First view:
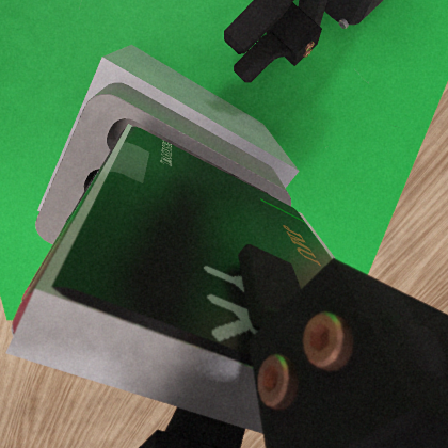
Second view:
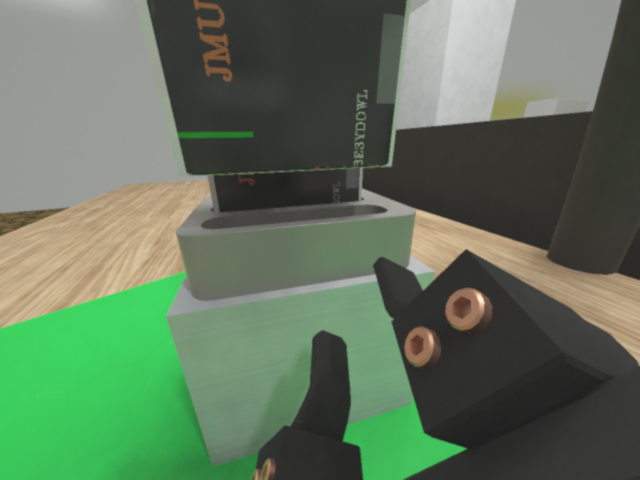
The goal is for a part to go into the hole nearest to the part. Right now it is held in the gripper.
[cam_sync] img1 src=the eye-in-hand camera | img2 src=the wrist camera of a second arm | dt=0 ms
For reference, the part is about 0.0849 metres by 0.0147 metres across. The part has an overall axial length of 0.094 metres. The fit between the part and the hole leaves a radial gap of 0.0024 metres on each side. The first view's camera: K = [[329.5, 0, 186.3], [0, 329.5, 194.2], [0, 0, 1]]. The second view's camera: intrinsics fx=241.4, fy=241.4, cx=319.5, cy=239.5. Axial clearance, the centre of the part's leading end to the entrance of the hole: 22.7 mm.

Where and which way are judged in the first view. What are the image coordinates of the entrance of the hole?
[193, 174]

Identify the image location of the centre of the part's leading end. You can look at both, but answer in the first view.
[212, 183]

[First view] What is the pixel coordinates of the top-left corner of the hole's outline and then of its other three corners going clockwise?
[118, 111], [279, 199], [256, 227], [101, 148]

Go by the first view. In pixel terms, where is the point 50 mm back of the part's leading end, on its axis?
[231, 252]

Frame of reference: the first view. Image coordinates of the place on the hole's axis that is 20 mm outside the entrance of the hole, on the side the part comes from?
[194, 193]

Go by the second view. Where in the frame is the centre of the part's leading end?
[295, 168]

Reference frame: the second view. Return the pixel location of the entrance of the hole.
[301, 215]

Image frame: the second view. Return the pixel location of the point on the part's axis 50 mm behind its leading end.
[288, 11]

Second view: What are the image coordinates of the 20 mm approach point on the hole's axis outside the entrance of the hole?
[299, 172]

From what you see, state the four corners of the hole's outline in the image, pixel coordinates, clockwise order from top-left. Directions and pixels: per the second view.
[205, 218], [375, 203], [393, 212], [197, 231]

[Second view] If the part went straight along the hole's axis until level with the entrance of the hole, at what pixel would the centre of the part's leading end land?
[297, 220]

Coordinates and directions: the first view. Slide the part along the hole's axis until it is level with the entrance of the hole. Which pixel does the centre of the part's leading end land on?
[208, 163]

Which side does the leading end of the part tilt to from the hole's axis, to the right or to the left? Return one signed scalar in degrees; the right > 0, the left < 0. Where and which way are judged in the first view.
-2

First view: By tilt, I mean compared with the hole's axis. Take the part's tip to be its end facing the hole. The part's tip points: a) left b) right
a

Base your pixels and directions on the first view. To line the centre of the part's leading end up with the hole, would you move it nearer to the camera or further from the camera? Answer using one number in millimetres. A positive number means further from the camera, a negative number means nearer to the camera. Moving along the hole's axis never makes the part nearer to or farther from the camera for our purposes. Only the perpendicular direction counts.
5.1

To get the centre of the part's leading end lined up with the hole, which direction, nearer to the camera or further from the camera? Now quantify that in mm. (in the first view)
Further, 5.1 mm

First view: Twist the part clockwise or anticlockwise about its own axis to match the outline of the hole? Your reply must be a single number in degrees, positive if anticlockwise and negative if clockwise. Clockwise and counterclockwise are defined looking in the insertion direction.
-1

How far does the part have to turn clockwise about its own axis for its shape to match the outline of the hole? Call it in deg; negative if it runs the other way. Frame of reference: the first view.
1

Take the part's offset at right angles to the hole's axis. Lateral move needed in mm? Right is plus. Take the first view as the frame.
-7.8 mm

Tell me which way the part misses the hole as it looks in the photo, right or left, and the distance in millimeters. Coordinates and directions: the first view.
Right, 7.8 millimeters

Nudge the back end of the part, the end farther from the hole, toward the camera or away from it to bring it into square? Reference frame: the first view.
Away from it

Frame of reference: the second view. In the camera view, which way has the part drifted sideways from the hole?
To the left
